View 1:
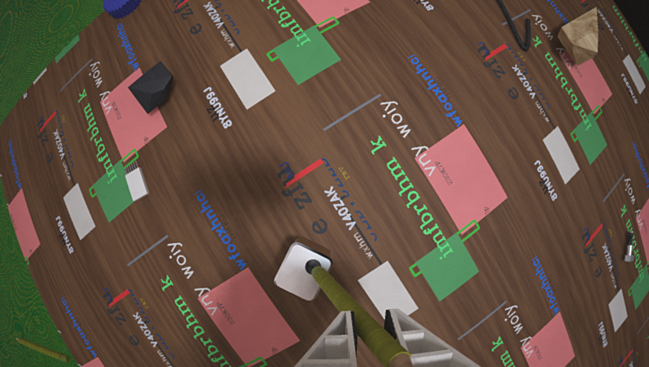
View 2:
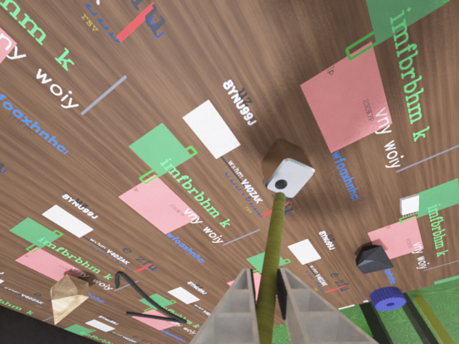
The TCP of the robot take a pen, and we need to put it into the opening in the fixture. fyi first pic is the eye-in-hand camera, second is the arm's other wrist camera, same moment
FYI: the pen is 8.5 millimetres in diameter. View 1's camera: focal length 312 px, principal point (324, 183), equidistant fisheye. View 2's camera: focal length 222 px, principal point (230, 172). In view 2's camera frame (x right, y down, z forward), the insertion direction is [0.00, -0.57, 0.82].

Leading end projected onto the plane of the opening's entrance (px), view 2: (276, 184)

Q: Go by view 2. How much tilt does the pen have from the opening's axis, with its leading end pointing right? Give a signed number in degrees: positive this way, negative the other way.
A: 13
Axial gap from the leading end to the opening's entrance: 14.0 mm
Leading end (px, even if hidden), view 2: (280, 195)
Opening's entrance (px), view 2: (281, 184)

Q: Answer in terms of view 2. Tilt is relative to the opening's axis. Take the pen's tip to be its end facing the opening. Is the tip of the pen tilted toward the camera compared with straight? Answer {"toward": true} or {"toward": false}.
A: {"toward": false}
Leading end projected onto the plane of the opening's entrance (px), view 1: (318, 267)

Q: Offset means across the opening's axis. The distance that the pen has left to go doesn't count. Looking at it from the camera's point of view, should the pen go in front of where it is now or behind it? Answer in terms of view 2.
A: behind
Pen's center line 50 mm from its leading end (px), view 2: (273, 246)
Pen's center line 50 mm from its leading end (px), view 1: (344, 303)
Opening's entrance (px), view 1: (313, 267)
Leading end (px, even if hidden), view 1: (317, 272)

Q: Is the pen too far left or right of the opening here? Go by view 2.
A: left
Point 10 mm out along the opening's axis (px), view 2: (283, 192)

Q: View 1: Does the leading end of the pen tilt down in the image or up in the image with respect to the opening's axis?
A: Up

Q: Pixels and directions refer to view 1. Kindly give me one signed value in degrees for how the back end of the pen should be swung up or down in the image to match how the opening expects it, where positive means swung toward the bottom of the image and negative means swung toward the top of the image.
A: -4°
